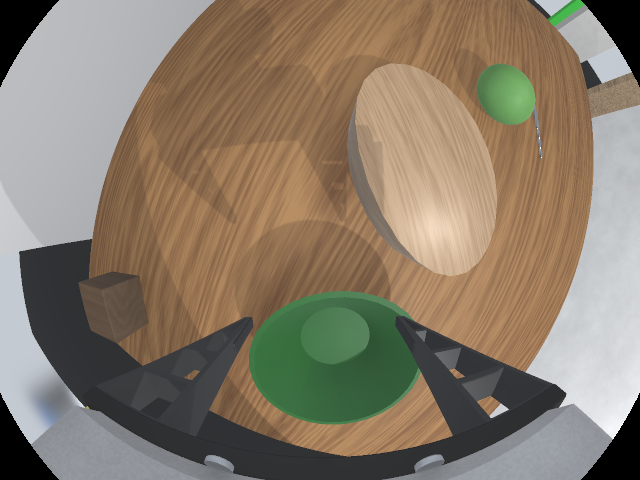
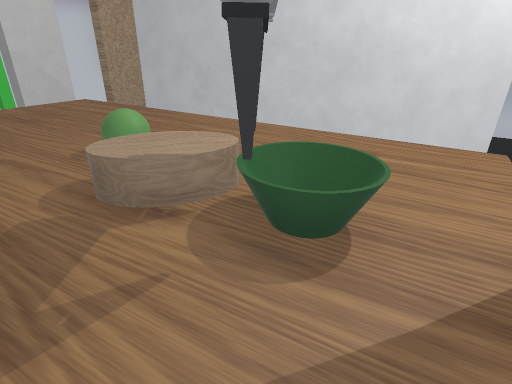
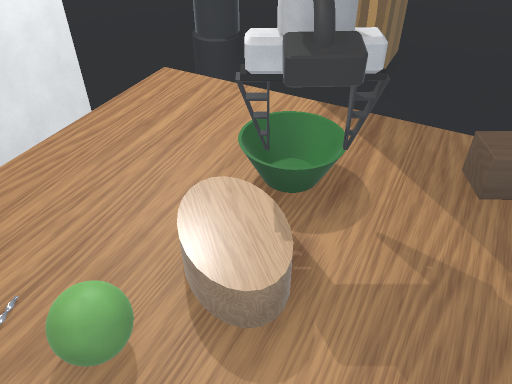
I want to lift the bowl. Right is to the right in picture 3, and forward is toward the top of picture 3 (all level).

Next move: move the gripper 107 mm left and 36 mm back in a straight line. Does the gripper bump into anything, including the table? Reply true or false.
false
